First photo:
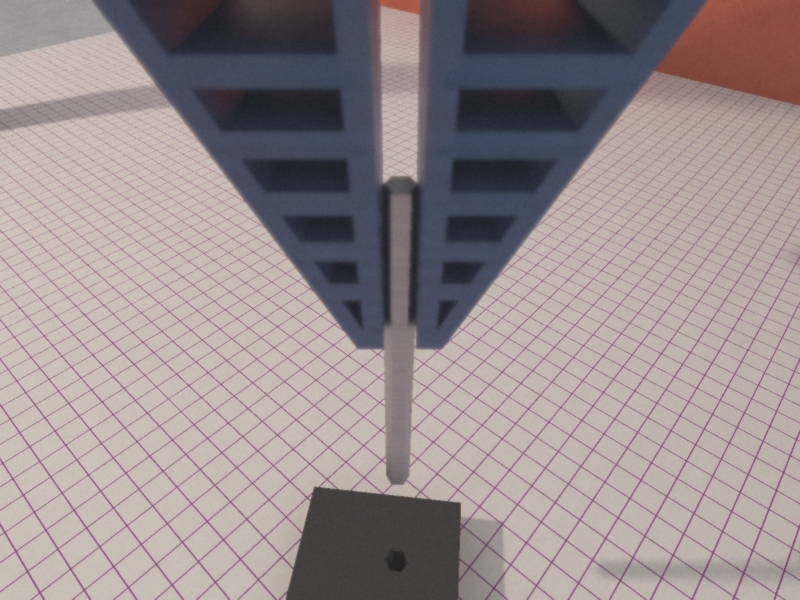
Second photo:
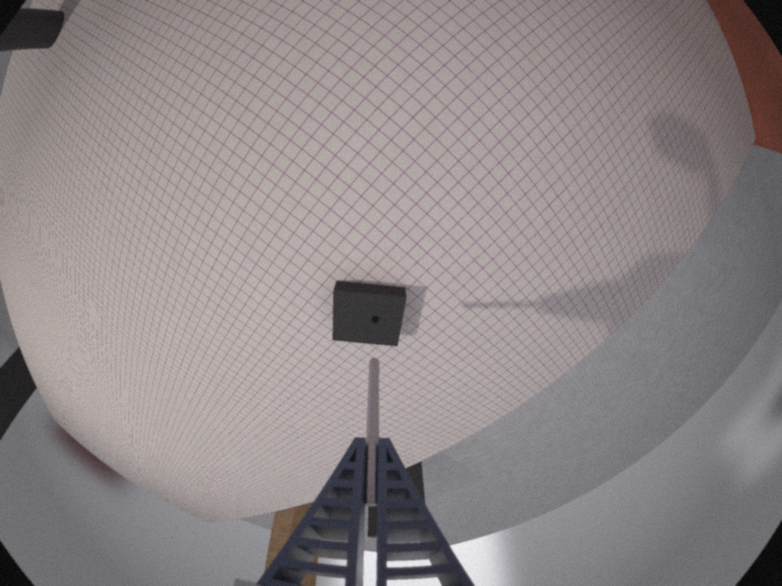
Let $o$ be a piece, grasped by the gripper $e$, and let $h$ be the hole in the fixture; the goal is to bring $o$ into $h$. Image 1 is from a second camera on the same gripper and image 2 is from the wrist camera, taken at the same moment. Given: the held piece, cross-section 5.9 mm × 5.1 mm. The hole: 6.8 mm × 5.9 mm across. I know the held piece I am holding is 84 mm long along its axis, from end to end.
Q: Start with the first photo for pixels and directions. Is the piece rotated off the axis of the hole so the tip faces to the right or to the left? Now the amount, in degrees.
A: 0°
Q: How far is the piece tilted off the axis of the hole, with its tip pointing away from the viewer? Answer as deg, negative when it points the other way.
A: 1
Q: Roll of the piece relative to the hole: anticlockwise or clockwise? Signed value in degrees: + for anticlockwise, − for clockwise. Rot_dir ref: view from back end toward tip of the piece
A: 7
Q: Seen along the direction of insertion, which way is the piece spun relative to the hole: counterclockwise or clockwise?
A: It's spun counterclockwise.
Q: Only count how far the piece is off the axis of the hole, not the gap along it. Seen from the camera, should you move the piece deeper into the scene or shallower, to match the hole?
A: Shallower
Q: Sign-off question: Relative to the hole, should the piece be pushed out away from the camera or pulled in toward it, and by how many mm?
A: In toward the camera, 3 mm
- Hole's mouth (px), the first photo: [397, 560]
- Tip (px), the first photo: [397, 476]
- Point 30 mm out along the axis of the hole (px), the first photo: [397, 512]
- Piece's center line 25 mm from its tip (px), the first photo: [398, 418]
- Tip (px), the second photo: [374, 360]
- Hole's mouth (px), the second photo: [375, 319]
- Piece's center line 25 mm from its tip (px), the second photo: [373, 394]
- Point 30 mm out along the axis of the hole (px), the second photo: [374, 347]
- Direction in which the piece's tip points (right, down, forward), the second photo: [-0.01, -0.50, 0.86]
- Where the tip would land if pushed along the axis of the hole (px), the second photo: [376, 316]
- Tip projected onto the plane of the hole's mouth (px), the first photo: [397, 551]
